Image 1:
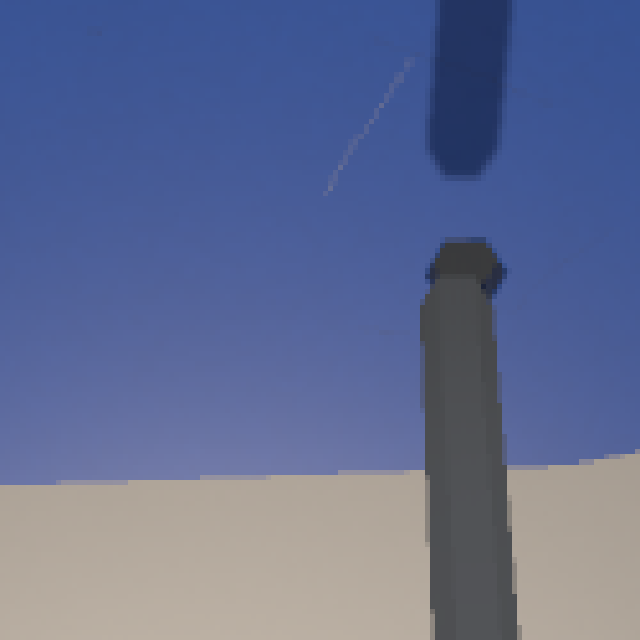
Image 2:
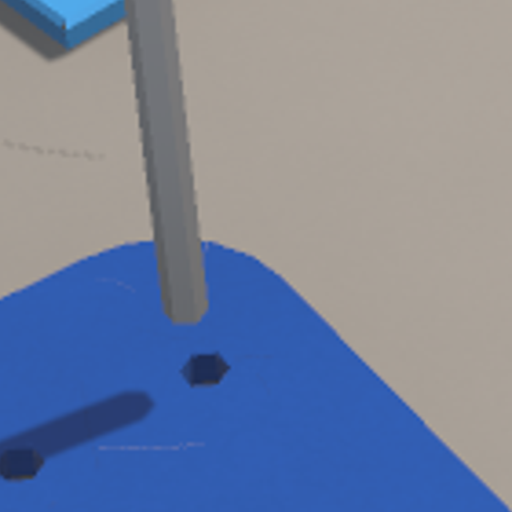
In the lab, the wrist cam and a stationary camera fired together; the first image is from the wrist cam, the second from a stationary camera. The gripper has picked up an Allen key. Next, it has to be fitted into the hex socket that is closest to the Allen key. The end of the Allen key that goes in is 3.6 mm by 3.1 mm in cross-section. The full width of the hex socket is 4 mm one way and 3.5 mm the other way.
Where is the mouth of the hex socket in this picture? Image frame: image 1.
x=466, y=273

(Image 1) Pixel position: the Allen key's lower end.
x=456, y=304

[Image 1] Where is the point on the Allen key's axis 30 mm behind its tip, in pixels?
x=471, y=562

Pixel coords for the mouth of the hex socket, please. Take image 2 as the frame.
x=204, y=369

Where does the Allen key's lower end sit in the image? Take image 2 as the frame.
x=186, y=311

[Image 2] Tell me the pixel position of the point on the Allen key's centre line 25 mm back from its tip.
x=156, y=70

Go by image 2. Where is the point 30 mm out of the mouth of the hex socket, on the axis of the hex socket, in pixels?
x=170, y=84

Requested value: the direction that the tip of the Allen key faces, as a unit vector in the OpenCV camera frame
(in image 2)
[0.07, 0.80, 0.60]

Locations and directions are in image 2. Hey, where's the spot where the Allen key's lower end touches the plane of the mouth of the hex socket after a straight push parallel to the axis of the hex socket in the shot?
x=194, y=380

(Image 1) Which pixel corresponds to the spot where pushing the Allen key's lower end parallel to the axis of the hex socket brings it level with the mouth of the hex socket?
x=452, y=249

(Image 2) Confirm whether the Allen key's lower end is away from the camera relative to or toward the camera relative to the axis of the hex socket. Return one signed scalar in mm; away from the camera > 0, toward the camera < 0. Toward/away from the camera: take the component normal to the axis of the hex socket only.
-1.2

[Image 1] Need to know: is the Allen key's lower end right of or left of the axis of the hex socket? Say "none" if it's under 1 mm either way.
none
